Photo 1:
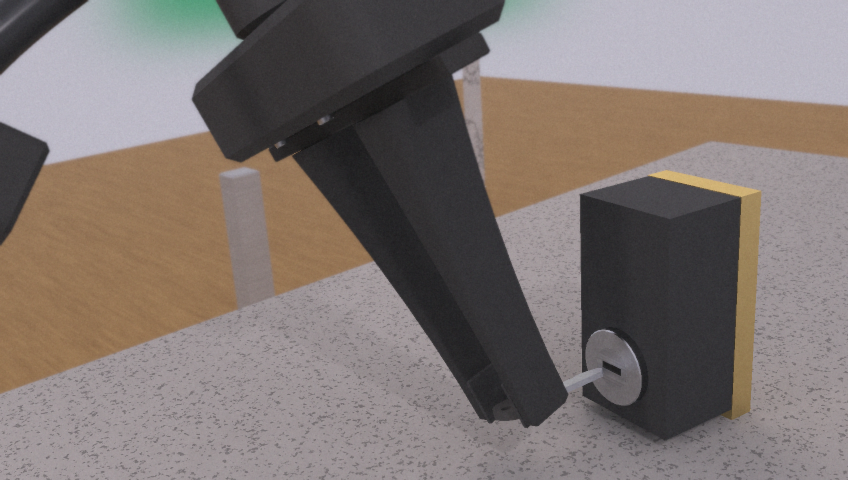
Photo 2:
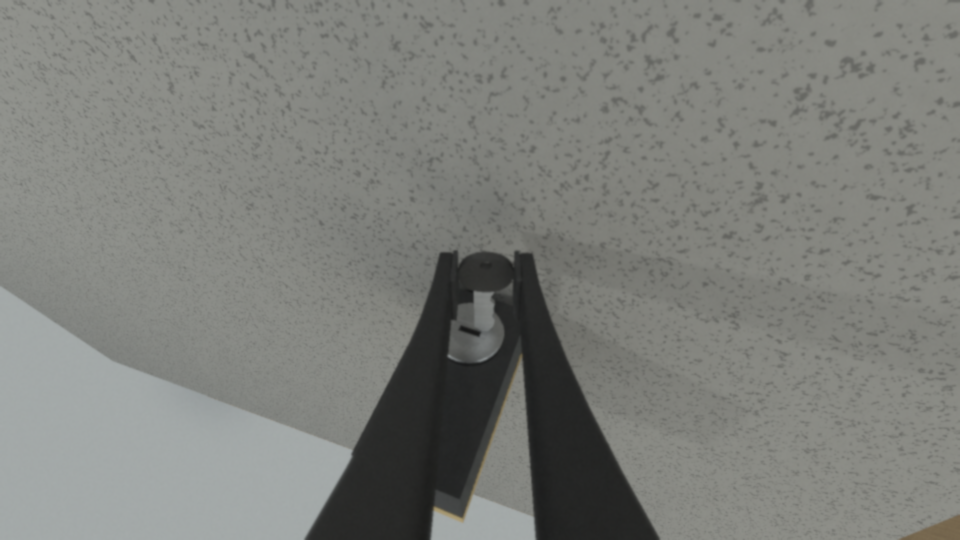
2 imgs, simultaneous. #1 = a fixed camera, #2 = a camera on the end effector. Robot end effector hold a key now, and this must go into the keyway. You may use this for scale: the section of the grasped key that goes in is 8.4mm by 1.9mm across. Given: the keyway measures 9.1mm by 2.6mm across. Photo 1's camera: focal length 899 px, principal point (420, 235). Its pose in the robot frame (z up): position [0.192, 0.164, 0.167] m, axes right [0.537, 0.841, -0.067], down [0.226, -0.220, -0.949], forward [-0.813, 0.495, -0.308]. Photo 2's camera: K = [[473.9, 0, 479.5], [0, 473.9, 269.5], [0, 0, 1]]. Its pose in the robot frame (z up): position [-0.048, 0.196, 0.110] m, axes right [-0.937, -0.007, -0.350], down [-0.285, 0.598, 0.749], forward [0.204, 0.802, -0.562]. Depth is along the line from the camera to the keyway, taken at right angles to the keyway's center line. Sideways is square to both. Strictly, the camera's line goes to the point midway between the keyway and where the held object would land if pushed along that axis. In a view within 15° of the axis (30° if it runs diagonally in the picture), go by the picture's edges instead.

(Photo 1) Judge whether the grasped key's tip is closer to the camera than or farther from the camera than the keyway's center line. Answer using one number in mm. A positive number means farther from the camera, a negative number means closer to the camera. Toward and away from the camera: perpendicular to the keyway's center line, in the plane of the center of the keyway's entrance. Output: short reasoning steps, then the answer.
Photo 1: tip at (600, 370), keyway at (611, 368)
Photo 2: tip at (485, 328), keyway at (469, 331)
Let g be the gap along the axis, d the offset away from photo 1's camera, and s the offset downward in photo 1
s ≈ -0.6 mm
In photo 1 it looks 4.0 mm out along the axis: 0.78 g + 0.62 d = 4.0
In photo 2 it looks 6.1 mm across the axis (right is positive): 0.98 d - 0.22 s = 6.1
Solving: g = 0.3 mm, d = 6.1 mm
Final answer: 6.1
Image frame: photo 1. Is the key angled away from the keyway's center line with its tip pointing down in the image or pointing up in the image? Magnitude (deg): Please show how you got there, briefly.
Tip at (600, 370)
30 mm back along its center line: (534, 400)
If it were straight, that would be at (533, 397)
The difference has a component of 3.3 px down in the image
At about 3.07 px/mm, that's 3.3 / 3.07 = 1.1 mm
Its back end leans asin(1.1 / 30) = 2° that way, so its tip points up in the image
Final answer: Up, 2 degrees
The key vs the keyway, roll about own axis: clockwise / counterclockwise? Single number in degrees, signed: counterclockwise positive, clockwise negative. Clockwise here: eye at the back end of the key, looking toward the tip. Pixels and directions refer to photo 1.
20
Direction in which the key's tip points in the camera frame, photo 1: [0.83, -0.25, 0.50]
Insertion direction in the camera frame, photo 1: [0.84, -0.22, 0.49]
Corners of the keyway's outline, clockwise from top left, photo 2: (460, 324), (481, 331), (479, 337), (458, 330)
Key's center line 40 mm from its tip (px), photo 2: (486, 265)
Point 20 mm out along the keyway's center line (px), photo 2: (469, 303)
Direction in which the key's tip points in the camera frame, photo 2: [0.00, 0.62, 0.78]
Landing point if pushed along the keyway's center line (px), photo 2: (485, 329)
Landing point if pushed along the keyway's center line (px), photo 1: (600, 370)
